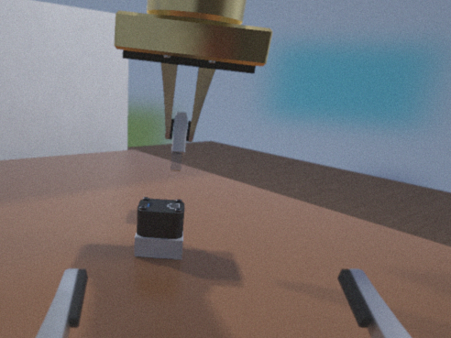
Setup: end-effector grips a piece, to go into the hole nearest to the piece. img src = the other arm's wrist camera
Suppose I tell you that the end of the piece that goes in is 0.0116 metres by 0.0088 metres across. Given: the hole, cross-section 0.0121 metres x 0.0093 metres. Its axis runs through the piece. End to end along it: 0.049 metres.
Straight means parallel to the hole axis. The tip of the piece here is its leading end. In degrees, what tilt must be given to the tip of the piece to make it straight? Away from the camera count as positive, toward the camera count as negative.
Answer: +18°
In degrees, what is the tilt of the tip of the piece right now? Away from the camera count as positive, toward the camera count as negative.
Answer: -18°
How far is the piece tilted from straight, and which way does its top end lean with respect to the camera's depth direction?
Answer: 18 degrees, top end away from the camera
